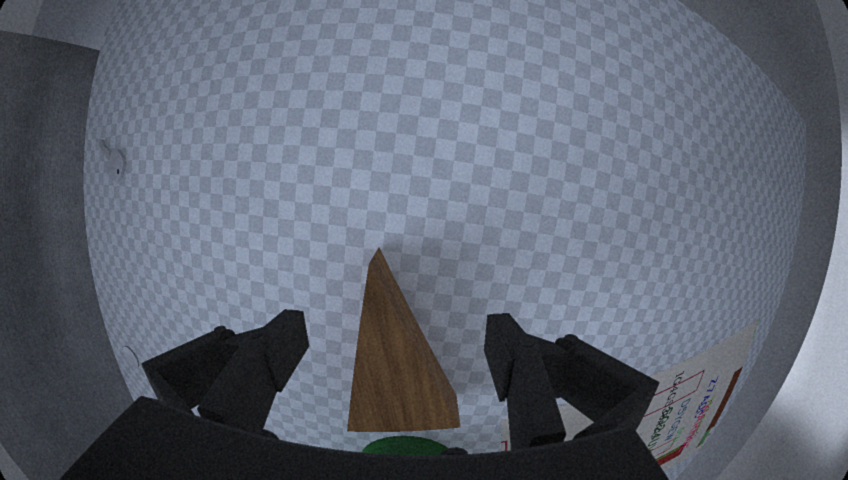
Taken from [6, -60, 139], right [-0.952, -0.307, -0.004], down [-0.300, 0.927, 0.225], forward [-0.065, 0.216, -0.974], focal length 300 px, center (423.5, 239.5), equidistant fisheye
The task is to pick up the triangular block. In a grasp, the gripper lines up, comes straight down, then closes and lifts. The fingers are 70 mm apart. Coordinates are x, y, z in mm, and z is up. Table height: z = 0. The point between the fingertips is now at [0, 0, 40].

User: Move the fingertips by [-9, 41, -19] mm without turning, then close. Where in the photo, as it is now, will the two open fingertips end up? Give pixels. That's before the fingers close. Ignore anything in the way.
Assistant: [325, 379] and [463, 384]

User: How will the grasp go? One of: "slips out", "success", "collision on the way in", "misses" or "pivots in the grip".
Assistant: success

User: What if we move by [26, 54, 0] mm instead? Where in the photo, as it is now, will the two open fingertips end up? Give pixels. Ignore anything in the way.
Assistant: [248, 393] and [383, 412]

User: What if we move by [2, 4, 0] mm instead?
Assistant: [301, 334] and [477, 339]

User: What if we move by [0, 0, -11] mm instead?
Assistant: [315, 316] and [480, 319]

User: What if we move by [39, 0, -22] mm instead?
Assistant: [253, 278] and [393, 283]
